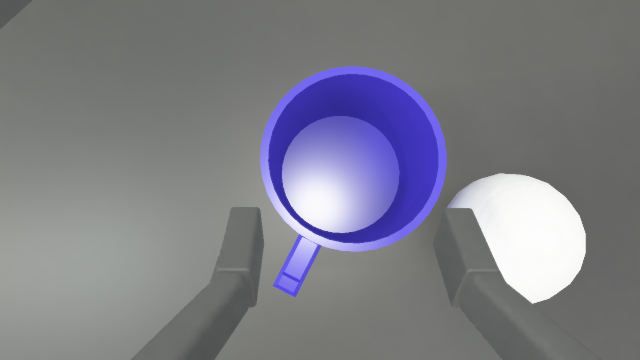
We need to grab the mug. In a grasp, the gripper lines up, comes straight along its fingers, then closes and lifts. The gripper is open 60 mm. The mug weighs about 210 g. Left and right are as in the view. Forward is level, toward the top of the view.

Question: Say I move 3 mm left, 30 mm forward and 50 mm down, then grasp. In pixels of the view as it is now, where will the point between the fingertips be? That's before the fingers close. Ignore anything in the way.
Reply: (333, 159)

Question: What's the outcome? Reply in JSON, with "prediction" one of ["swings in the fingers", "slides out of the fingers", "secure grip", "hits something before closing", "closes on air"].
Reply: {"prediction": "hits something before closing"}
